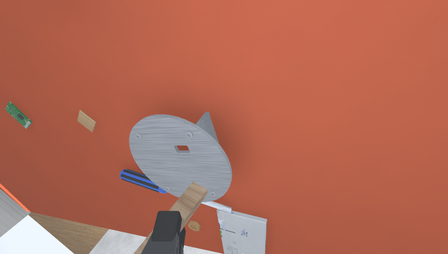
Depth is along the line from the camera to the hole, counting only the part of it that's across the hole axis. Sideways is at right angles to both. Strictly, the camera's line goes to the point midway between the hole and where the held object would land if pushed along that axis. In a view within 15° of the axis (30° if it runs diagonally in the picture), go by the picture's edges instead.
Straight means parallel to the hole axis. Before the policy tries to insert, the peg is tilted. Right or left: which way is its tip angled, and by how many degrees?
Right, 8 degrees
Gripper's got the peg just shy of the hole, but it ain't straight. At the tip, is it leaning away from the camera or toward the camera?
Toward
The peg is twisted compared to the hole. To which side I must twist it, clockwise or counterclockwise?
Counterclockwise
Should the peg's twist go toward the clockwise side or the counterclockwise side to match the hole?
counterclockwise
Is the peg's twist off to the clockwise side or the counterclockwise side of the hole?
clockwise
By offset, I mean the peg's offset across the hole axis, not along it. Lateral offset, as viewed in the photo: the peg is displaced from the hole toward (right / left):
Right
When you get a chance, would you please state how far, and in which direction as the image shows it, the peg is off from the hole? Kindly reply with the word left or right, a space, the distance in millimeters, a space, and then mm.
right 25.5 mm
